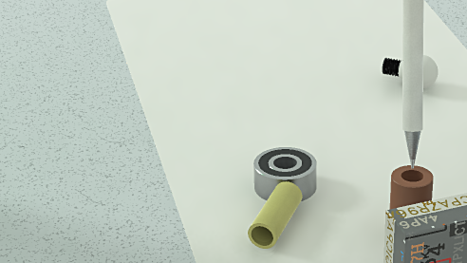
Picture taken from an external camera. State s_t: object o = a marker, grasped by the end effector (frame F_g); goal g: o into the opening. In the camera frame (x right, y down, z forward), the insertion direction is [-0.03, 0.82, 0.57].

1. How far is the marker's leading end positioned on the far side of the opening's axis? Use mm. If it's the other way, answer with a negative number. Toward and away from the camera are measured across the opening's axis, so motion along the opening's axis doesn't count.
7.6

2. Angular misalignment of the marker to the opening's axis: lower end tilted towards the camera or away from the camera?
Towards

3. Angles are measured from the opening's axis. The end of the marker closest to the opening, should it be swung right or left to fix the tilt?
It should be swung left.

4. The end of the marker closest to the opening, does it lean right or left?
It leans right.

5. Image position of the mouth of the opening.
(412, 175)

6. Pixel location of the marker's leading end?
(412, 168)

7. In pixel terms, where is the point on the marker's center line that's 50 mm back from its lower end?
(412, 80)

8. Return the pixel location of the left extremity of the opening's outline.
(401, 175)

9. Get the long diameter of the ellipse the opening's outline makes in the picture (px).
23 px

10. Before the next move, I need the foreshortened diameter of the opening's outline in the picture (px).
12 px

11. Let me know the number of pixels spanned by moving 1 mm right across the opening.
1.8

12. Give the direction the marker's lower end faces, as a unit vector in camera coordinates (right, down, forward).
[0.00, 0.94, 0.33]

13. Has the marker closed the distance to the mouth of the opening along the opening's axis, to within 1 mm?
Yes

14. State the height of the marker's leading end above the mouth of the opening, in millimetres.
0.3 mm

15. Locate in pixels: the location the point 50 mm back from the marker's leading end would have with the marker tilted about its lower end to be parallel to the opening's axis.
(416, 88)

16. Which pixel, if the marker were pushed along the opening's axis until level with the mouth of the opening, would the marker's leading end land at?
(412, 168)
